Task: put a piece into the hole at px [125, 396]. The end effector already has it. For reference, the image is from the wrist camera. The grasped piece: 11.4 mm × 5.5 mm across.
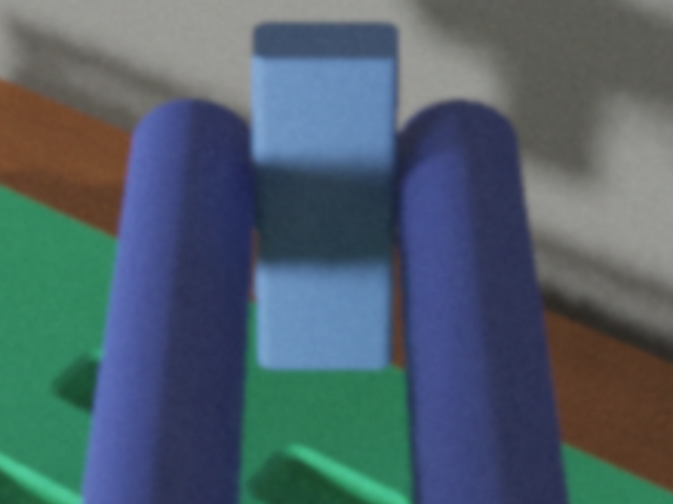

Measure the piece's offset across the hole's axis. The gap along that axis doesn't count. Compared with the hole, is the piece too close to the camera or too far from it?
Too close

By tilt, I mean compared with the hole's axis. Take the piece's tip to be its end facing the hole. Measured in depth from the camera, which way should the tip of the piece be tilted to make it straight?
Away from the camera

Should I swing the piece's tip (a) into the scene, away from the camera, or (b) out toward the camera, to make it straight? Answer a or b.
a

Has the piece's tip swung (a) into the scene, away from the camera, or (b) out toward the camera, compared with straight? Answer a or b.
b

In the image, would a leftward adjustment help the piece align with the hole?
Yes

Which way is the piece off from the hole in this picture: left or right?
right

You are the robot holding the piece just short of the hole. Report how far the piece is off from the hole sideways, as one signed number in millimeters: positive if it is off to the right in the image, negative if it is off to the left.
+17.4 mm

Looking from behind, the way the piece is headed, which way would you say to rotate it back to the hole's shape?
Clockwise.

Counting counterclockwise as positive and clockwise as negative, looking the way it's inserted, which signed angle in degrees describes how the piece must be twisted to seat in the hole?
-33.4°

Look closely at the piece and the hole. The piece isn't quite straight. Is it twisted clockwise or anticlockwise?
anticlockwise
